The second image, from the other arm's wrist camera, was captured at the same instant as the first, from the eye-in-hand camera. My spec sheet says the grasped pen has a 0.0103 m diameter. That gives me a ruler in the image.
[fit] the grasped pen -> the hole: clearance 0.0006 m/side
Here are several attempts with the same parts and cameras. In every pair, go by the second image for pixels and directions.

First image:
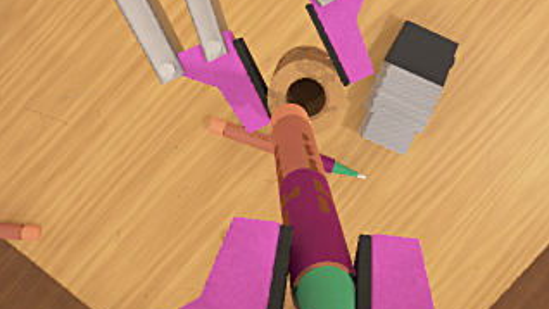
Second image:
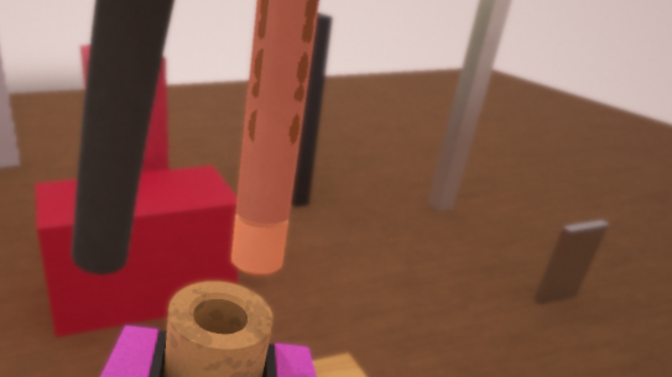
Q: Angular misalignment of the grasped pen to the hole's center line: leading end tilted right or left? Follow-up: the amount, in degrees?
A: Right, 2°

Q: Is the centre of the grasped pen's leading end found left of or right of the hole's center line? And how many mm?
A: Right, 5.6 mm
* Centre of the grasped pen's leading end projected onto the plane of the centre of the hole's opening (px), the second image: [248, 309]

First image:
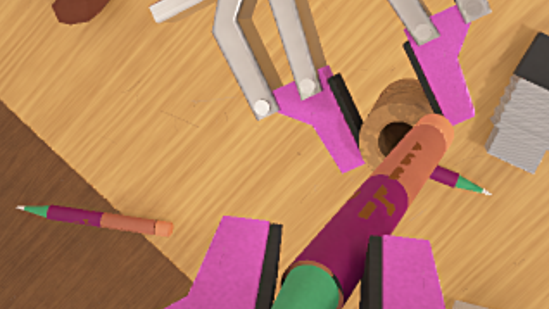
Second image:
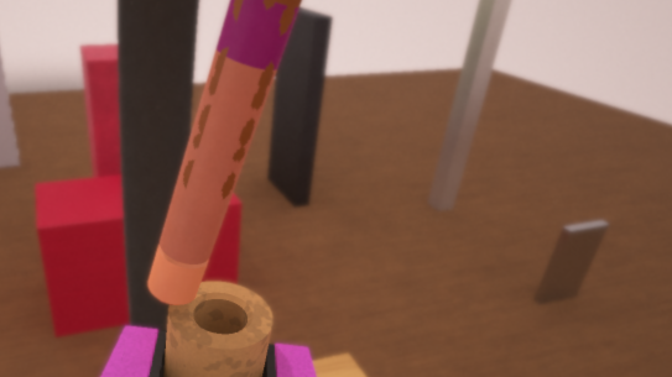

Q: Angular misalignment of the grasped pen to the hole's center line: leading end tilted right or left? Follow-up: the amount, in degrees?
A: Left, 11°

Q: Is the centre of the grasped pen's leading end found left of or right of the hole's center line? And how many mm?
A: Left, 10.7 mm
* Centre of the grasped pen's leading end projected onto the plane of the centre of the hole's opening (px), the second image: [170, 304]

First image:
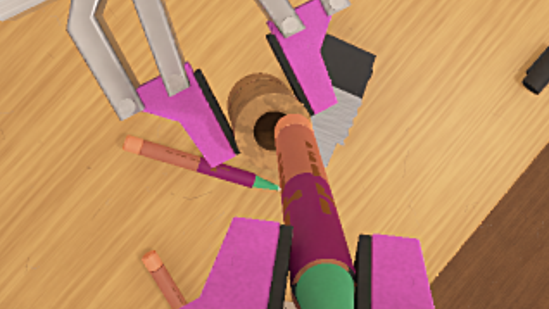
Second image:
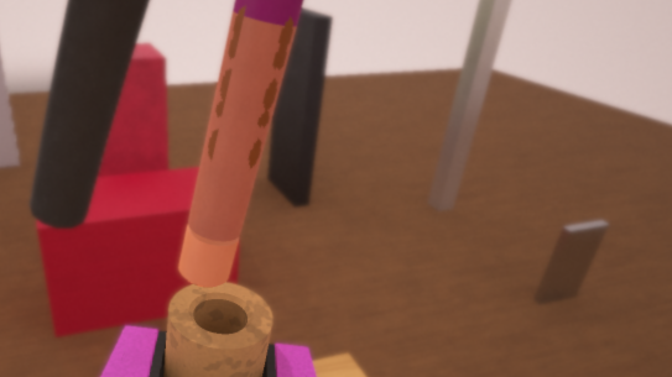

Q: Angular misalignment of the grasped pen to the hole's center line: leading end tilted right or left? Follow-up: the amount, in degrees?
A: Left, 6°

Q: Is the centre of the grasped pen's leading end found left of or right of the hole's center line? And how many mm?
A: Left, 4.6 mm
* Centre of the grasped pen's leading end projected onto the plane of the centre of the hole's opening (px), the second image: [199, 309]

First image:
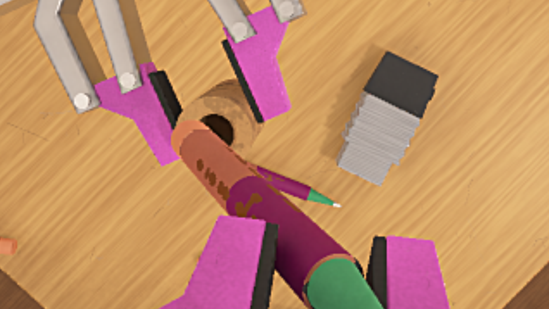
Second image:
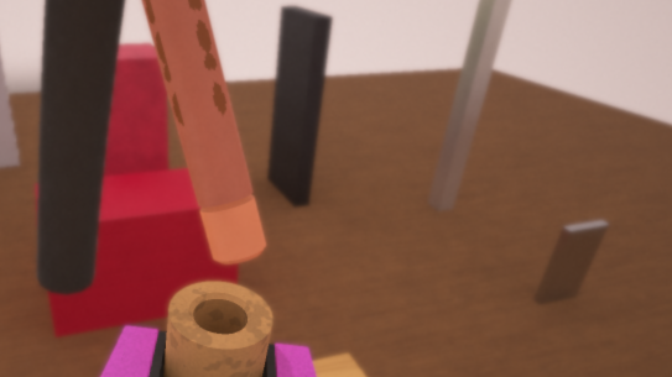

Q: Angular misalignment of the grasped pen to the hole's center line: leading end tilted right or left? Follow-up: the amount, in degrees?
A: Right, 22°

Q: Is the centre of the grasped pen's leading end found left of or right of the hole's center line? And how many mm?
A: Right, 2.2 mm
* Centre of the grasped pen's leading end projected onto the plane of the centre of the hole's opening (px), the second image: [230, 324]
